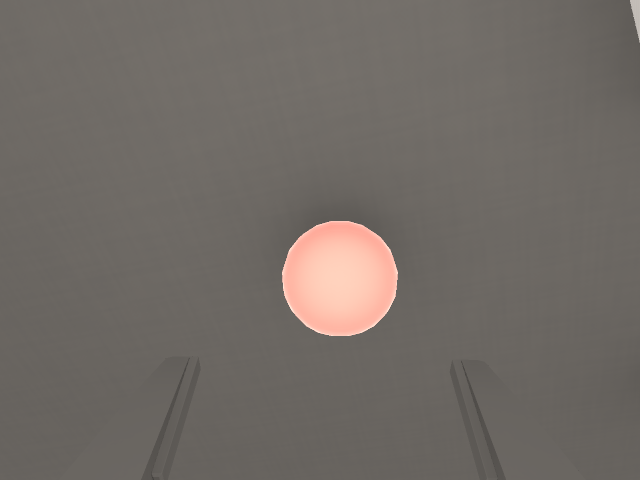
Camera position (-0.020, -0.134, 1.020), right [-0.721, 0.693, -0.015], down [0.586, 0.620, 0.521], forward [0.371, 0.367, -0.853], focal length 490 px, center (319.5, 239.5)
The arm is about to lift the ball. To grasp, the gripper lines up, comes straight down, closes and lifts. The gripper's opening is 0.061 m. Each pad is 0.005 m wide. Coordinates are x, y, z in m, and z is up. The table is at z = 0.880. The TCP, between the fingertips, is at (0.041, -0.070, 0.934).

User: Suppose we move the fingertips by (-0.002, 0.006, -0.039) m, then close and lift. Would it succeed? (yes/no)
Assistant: yes

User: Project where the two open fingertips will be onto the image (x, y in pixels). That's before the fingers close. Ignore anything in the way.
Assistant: (245, 277) and (440, 279)

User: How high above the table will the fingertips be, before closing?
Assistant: 0.016 m
